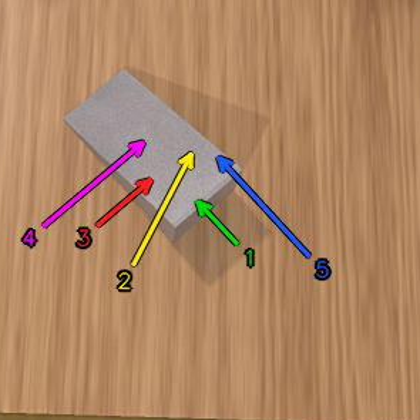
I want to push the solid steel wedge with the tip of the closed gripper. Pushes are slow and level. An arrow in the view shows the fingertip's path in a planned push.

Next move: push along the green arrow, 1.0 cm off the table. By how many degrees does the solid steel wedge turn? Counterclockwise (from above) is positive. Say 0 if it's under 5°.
0
